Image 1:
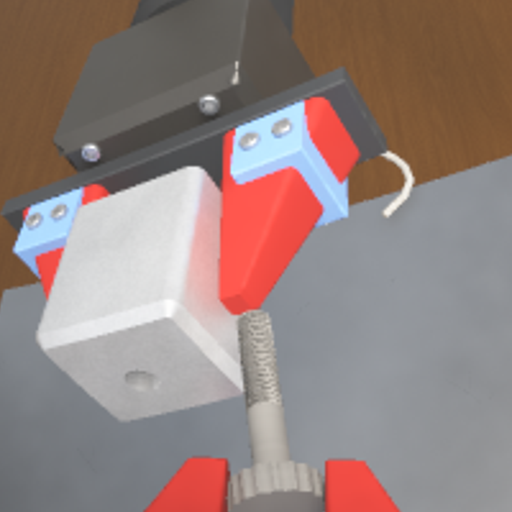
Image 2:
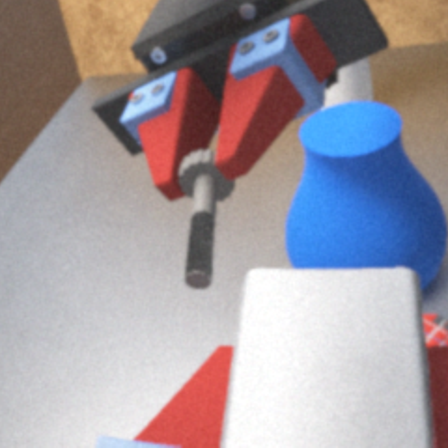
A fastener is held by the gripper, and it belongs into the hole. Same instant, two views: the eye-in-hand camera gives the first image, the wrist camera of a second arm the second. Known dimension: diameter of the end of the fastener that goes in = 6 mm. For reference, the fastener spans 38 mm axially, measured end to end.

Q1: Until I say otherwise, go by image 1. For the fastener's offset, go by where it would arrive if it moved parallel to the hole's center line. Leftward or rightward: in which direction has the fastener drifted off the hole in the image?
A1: Rightward
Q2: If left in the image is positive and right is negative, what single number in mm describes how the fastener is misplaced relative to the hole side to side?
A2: -18.7 mm
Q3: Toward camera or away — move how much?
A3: 24.7 mm away from the camera.
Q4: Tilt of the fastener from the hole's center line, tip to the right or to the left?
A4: Left
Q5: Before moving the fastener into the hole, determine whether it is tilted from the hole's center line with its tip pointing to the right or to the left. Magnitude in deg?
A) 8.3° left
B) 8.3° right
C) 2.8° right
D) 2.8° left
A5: A
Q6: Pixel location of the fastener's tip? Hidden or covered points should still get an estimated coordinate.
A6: (253, 320)
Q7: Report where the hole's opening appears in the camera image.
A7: (141, 380)
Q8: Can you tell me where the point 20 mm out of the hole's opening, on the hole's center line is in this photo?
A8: (125, 466)
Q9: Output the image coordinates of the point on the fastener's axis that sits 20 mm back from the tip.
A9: (265, 414)
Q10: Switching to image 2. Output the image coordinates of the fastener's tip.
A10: (198, 281)
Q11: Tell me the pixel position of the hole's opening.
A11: (342, 310)
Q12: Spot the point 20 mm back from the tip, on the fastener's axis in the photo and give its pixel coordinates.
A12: (203, 218)
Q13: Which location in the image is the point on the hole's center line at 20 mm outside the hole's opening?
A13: (342, 242)
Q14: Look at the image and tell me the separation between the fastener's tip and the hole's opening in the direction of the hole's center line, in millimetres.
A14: 0.5
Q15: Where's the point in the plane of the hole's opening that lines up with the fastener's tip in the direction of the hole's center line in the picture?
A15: (197, 283)
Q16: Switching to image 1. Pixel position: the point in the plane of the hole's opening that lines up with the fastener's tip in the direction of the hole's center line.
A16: (253, 318)
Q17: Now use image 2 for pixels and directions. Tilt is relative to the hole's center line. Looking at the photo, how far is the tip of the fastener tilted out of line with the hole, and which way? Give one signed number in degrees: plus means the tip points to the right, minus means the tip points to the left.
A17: 6.6°
